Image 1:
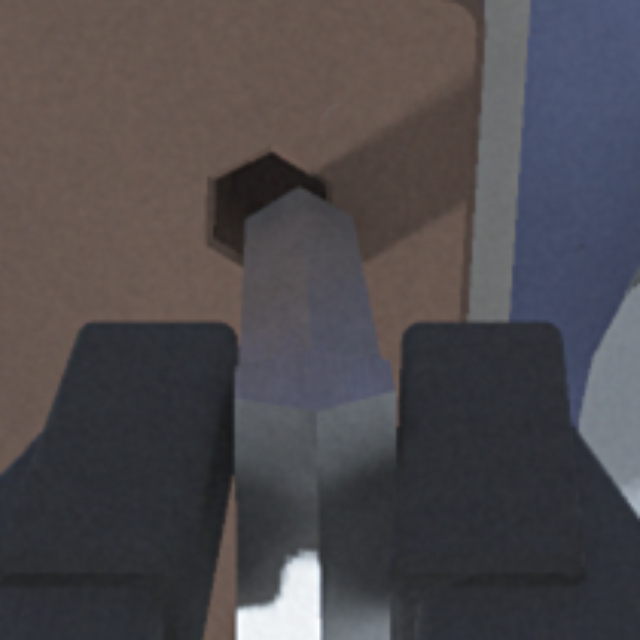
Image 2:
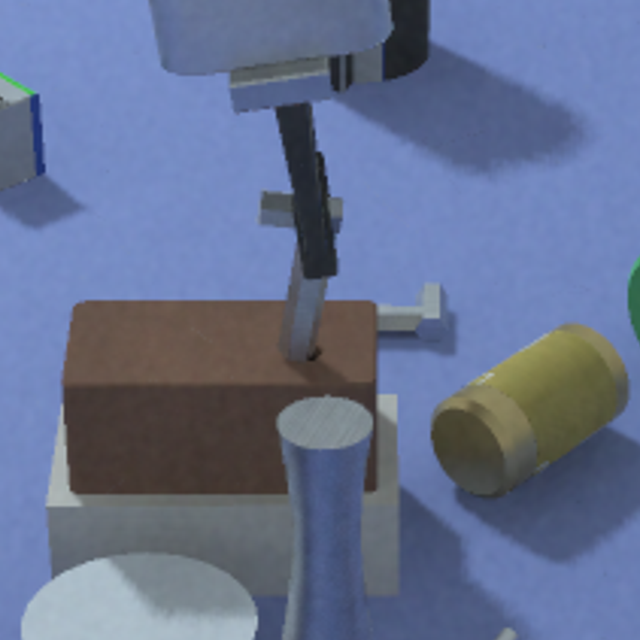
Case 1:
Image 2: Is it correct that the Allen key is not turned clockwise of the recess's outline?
Yes

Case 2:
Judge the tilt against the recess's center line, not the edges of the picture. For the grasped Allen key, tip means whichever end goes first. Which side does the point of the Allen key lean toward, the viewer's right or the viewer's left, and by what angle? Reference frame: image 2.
The viewer's left, 9°

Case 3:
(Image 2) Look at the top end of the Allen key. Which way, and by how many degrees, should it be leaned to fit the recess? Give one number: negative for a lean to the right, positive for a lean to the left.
+9°

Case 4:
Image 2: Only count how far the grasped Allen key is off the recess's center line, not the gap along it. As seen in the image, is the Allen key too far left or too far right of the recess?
Too far left

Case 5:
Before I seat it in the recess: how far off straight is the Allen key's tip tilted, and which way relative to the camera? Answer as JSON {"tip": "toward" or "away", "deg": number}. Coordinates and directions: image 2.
{"tip": "away", "deg": 6}

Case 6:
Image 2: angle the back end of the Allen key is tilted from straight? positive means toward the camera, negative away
+6°

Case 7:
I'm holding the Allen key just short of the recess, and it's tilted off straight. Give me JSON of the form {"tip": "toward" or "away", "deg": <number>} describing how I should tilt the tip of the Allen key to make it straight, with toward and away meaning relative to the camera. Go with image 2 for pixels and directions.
{"tip": "toward", "deg": 6}

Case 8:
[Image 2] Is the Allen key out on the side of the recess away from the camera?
No
